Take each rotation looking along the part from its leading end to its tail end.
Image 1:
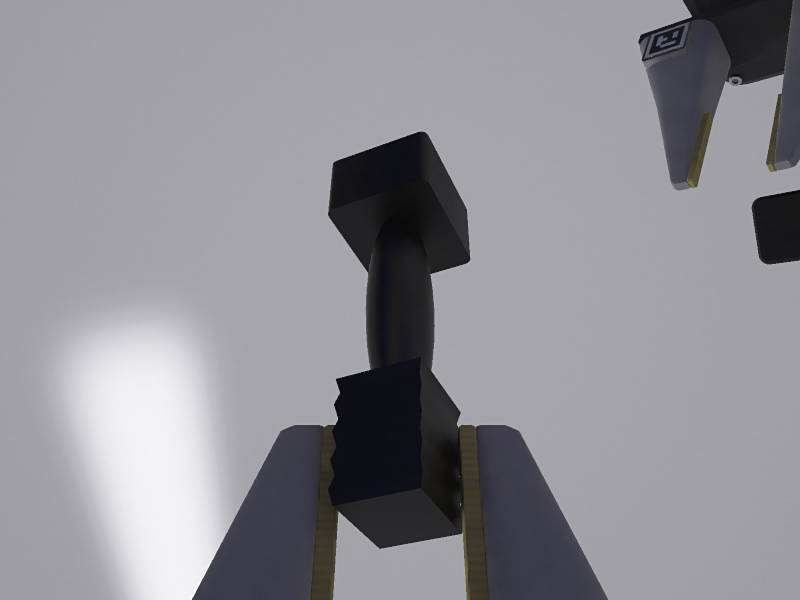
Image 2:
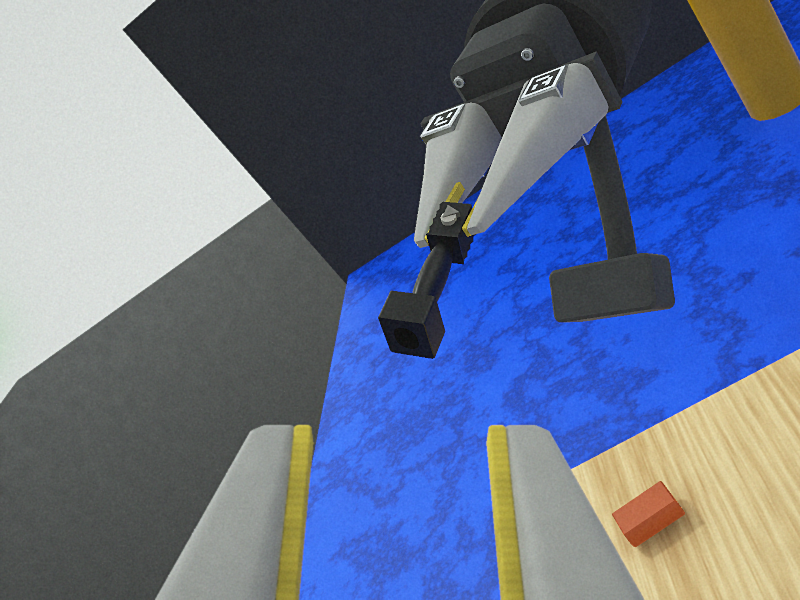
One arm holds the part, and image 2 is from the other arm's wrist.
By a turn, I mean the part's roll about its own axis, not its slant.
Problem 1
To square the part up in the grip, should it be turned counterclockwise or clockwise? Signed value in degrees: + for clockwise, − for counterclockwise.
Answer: -24

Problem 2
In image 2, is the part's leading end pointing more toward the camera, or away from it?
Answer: Toward
